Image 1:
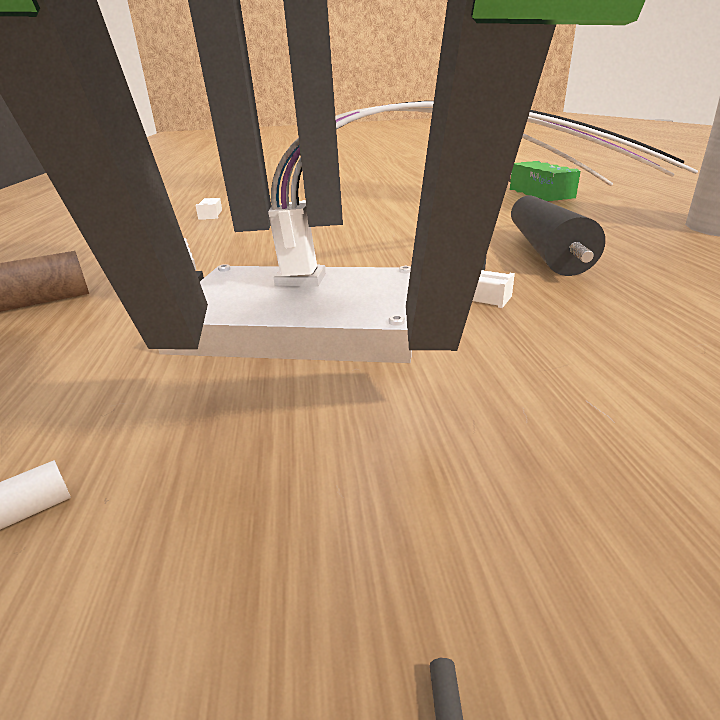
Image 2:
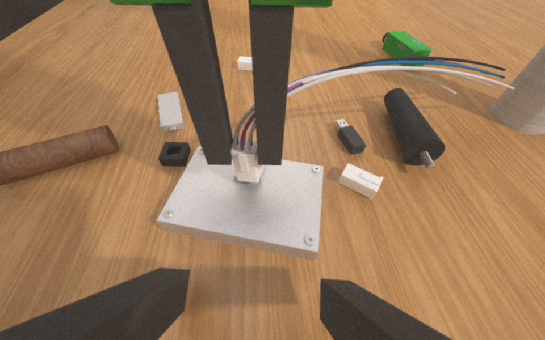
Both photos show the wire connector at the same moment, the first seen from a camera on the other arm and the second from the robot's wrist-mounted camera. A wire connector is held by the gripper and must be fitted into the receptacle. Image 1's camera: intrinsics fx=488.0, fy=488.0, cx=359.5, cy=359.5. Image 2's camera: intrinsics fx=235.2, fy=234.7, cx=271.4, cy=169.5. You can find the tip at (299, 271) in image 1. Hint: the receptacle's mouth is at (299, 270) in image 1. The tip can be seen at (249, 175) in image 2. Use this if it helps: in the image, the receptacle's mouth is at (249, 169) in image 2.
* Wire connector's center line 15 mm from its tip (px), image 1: (293, 236)
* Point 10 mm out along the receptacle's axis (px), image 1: (297, 248)
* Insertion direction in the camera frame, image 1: [0.04, 0.87, 0.49]
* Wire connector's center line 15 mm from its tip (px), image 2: (246, 160)
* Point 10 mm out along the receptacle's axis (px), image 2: (249, 159)
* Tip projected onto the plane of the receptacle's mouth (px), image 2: (249, 177)
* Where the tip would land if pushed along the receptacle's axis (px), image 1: (299, 276)

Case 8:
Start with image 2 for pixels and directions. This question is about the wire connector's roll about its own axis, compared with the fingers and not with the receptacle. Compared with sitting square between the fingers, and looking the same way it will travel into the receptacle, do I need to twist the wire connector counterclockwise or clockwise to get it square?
counterclockwise

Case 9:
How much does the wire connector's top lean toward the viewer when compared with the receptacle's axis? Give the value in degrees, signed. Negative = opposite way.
-1.2

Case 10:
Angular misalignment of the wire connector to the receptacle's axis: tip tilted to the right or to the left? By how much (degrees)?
Right, 4.3 degrees

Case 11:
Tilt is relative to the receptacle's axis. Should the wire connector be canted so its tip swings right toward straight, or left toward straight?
Left

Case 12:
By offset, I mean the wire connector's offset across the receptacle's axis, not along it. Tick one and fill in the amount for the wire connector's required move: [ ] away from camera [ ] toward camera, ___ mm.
Away from camera, 8 mm

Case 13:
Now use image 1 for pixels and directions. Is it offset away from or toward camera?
Toward
